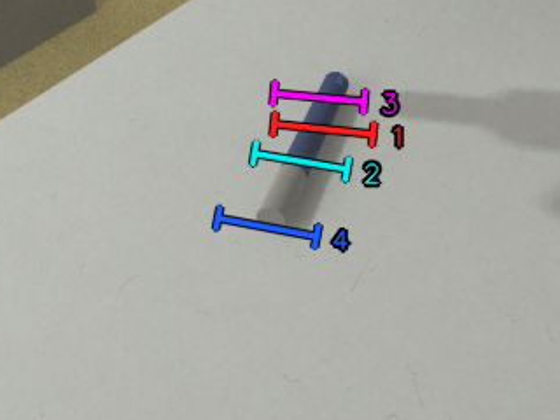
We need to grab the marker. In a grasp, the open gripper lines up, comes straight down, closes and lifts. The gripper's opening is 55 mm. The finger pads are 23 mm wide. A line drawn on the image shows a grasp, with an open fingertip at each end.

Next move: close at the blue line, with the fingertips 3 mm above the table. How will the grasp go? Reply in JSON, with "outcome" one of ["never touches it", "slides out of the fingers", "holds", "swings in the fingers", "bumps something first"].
{"outcome": "holds"}
